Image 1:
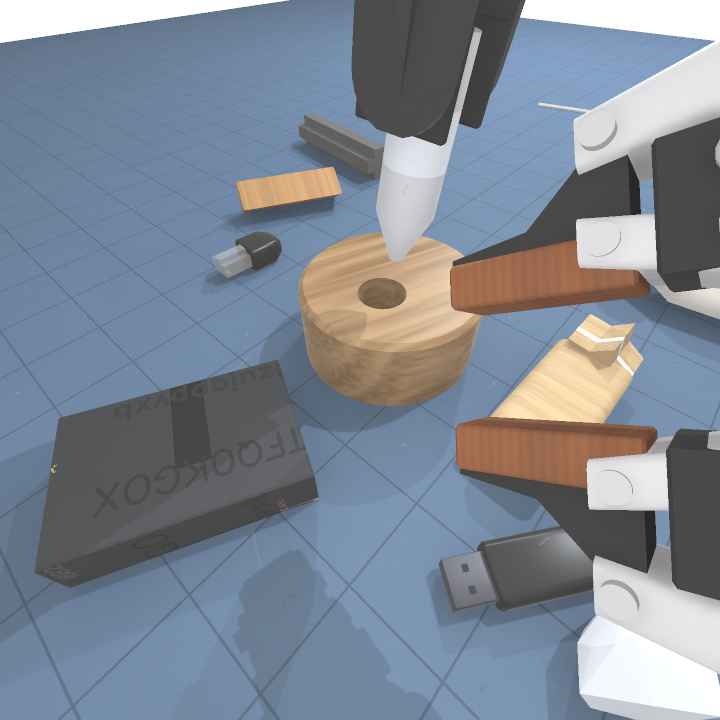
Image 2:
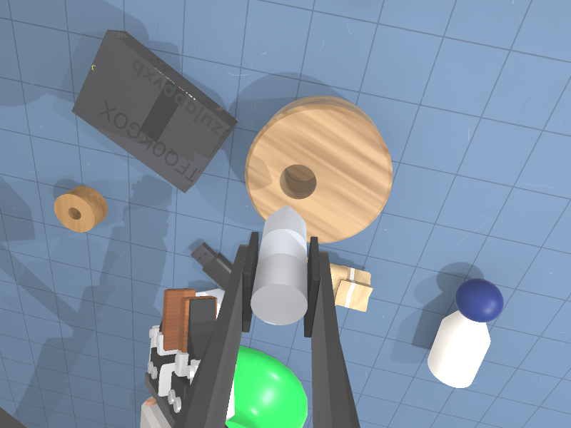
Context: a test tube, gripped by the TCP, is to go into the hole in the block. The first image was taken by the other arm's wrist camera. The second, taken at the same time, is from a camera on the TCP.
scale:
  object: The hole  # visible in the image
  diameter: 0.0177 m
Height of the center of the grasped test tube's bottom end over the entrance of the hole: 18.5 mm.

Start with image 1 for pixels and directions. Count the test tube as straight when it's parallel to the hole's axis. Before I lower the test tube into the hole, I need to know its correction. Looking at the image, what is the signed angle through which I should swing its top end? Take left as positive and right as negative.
6°
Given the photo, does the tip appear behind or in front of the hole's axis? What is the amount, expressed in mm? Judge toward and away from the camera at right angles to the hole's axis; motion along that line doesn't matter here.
5.4 mm in front
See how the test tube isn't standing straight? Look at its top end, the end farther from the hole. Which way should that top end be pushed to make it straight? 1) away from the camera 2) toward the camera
2
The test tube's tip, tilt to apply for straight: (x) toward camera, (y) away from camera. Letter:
y
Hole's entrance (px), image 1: (381, 292)
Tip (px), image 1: (395, 257)
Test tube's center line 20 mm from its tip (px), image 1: (408, 195)
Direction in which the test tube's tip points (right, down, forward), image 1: [-0.11, 0.68, 0.72]
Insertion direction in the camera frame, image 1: [0.01, 0.66, 0.75]
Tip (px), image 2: (286, 209)
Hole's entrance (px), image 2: (297, 182)
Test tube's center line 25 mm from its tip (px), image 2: (284, 242)
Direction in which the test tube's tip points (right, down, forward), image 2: [0.04, -0.51, 0.86]
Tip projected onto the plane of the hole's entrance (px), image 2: (291, 193)
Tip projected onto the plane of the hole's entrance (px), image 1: (392, 303)
